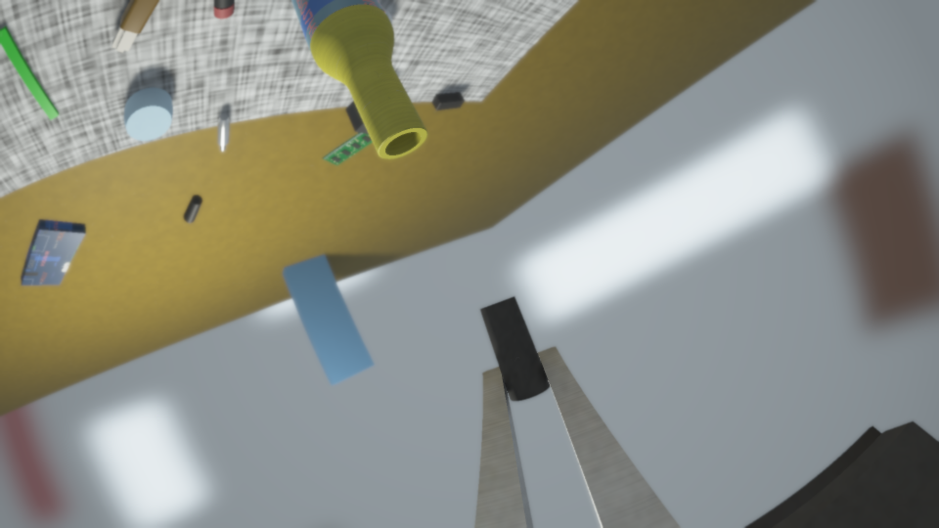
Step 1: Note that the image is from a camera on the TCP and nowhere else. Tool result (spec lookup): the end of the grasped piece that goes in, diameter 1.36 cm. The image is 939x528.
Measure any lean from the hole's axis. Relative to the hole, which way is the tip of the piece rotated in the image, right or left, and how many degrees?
Right, 6 degrees
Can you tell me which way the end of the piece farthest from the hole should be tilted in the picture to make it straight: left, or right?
Right
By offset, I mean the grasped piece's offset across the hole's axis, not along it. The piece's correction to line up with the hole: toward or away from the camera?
Toward
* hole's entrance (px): x=403, y=144
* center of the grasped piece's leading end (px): x=497, y=302
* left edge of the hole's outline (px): x=385, y=153
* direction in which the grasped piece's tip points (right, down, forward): [-0.34, -0.93, 0.12]
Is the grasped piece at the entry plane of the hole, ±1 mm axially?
no
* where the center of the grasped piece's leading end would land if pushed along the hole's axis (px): x=414, y=140
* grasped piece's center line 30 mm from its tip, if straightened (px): x=536, y=380
